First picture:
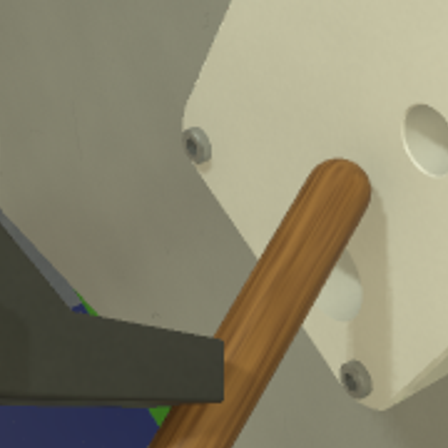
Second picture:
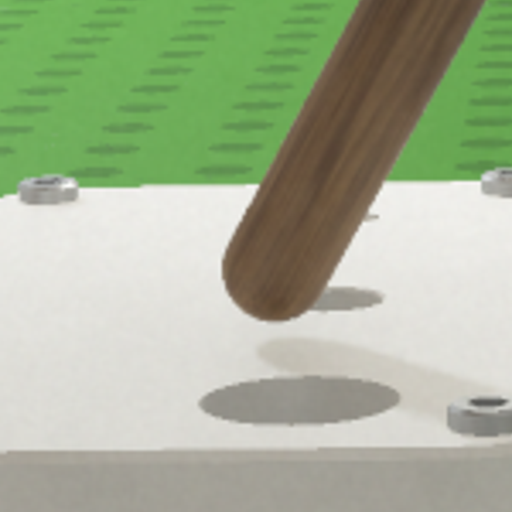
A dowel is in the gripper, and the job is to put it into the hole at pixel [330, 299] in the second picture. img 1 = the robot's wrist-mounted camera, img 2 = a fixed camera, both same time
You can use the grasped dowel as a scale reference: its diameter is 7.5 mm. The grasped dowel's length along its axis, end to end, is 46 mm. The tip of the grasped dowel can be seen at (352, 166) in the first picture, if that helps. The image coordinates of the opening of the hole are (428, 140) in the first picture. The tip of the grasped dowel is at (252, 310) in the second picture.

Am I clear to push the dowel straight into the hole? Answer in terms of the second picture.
Not yet. Tilt the dowel's rear end 28 degrees to the left and 16 degrees away from the viewer, pivoting on its leading end. Shift the dowel 5.6 mm to the right and 10.6 mm away from the viewer. Then push it straight in.
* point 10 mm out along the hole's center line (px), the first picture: (357, 170)
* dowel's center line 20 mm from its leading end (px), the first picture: (269, 310)
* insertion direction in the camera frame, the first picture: [0.83, -0.43, 0.34]
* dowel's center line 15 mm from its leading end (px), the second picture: (347, 136)
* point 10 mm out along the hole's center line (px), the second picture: (326, 163)
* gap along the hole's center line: 1.7 mm
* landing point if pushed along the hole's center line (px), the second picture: (252, 334)
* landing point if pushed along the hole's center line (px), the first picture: (363, 161)
